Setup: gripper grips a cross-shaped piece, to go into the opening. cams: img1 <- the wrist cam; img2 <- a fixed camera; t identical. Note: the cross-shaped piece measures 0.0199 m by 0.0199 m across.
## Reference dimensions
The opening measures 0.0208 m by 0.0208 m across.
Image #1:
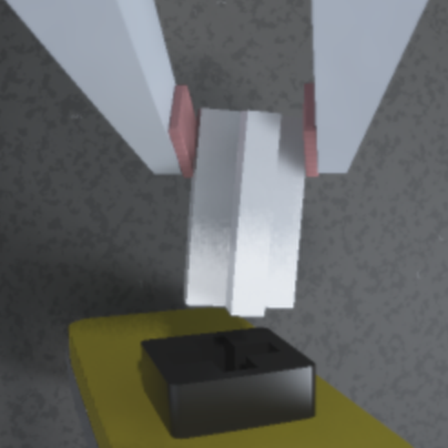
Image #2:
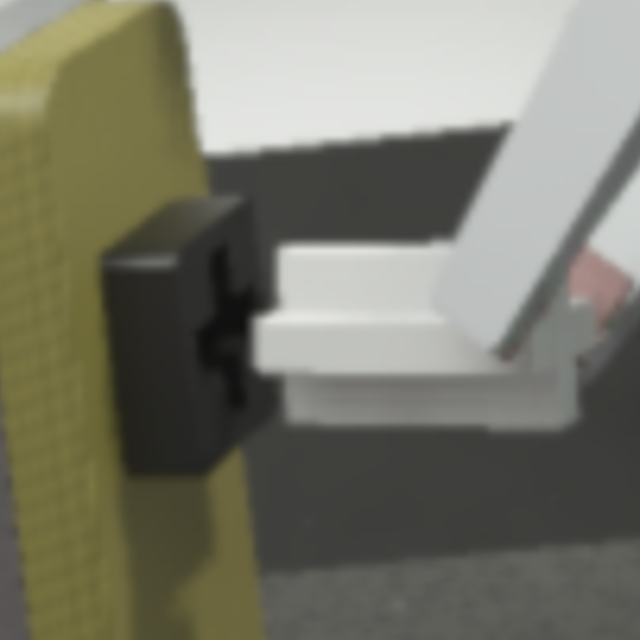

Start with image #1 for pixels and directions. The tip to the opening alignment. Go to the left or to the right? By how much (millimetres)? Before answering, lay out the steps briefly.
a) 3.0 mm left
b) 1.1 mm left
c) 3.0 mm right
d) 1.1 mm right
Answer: Tip at [237, 302], opening at [223, 352]
Gap along the axis ≈ 9.6 mm
Pushed straight in, it lands at [239, 351]
Its miss has a component of 16.0 px to the right
Scale that way ≈ 5.27 px/mm
Offset = 16.0 / 5.27 = 3.0 mm
Answer: a
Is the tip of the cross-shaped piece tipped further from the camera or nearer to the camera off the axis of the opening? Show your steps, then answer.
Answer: If it were straight, the cross-shaped piece would be seen about 76° from end-on
It's seen about 78° from end-on
Its rear end leans 78 - 76 = 2° further from the camera, so its tip points nearer to the camera
Answer: nearer
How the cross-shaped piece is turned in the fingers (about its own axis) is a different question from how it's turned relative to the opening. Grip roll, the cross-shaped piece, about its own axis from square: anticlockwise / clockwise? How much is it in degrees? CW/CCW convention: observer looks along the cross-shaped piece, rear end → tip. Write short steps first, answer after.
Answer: Across its tip, its midline runs from [185, 300] to [289, 304]
Square in the fingers, that would run from [185, 297] to [290, 308]
So it's rolled about 17° anticlockwise
Answer: anticlockwise, 17°
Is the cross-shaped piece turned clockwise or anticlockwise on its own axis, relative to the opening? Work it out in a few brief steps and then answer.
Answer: Across its tip, its midline runs from [185, 300] to [289, 304]
Matched to the opening, that would run from [186, 302] to [287, 302]
So it's rolled about 8° clockwise
Answer: clockwise
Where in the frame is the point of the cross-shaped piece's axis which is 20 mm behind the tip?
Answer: [246, 195]
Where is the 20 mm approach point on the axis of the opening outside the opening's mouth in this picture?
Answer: [220, 248]
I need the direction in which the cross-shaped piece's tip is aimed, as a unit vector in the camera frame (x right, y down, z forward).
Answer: [-0.09, 0.99, 0.11]
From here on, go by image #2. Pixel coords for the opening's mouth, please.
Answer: [227, 333]
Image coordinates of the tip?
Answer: [293, 333]
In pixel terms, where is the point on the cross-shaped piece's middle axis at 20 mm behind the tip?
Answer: [445, 334]
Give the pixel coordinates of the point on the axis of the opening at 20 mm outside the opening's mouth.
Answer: [382, 328]
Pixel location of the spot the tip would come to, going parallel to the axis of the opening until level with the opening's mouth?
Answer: [218, 335]
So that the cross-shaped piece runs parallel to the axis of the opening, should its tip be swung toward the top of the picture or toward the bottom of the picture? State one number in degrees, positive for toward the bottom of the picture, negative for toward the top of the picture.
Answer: 2
